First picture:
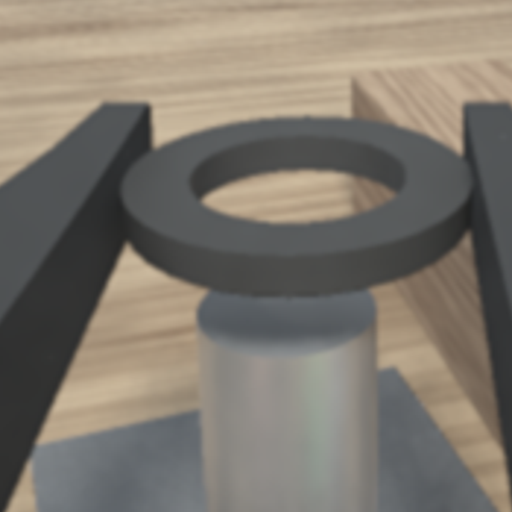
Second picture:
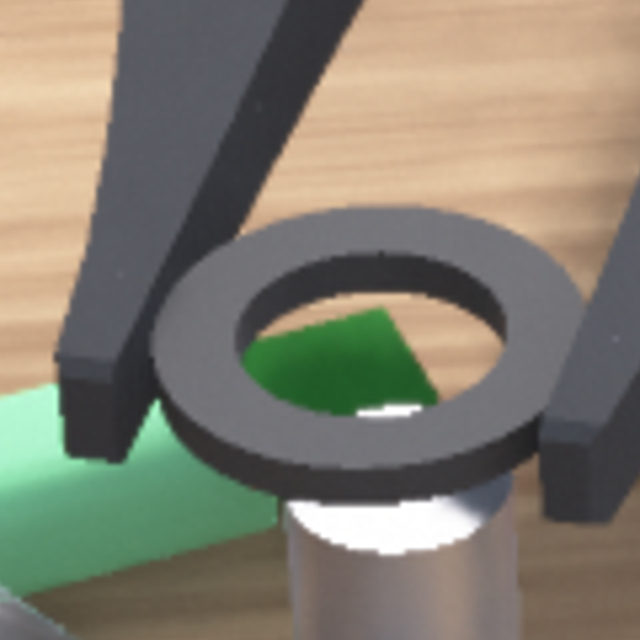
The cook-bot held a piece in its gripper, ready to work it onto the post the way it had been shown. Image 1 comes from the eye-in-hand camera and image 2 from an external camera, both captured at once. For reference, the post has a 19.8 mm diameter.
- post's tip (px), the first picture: (286, 308)
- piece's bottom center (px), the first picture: (299, 213)
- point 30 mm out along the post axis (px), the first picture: (280, 44)
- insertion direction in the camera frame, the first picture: [0.00, 0.96, 0.26]
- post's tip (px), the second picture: (398, 478)
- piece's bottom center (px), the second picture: (373, 374)
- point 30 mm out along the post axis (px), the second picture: (381, 199)
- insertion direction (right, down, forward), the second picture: [-0.02, 0.80, 0.60]
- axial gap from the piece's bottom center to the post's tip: 11.2 mm
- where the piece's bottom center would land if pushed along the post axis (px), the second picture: (380, 476)
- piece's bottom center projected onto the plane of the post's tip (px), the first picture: (301, 307)
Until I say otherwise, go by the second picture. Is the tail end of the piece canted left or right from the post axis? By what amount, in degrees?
0 degrees
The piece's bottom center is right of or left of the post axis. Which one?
left
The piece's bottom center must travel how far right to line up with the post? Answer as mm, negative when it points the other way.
1.6
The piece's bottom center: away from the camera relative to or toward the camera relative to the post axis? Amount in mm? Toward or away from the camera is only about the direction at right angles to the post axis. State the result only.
away, 0.4 mm
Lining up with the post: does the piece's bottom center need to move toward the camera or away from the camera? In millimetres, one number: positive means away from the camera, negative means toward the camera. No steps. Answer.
-0.4
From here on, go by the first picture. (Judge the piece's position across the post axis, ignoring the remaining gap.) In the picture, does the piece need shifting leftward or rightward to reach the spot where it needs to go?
It needs shifting leftward.
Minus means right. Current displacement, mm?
-1.6 mm
